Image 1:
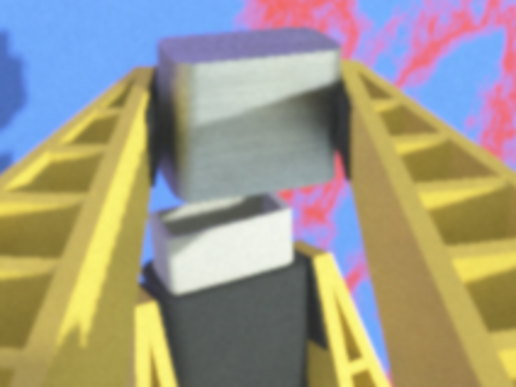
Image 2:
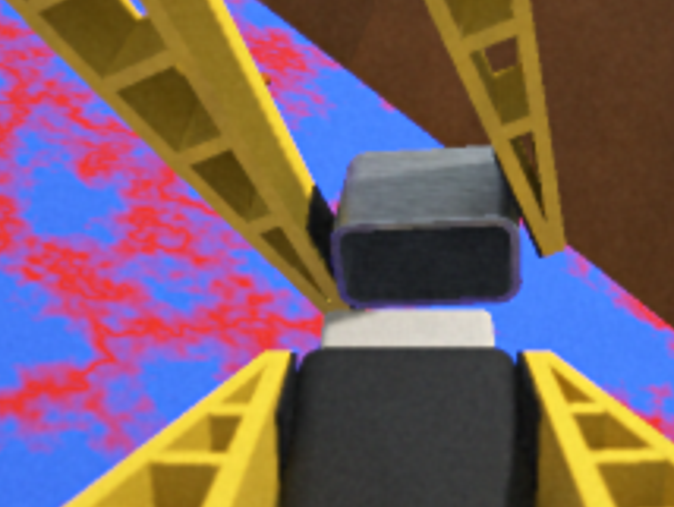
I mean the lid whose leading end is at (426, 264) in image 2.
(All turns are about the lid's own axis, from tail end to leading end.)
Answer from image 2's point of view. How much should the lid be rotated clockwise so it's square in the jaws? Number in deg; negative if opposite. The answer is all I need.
-19
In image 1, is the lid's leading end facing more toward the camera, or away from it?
Away
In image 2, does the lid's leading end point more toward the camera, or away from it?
Toward
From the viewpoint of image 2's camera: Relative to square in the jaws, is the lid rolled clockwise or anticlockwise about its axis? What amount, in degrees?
Clockwise, 19°
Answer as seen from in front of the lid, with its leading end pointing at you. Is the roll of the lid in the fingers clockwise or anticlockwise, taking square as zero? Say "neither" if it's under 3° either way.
Clockwise
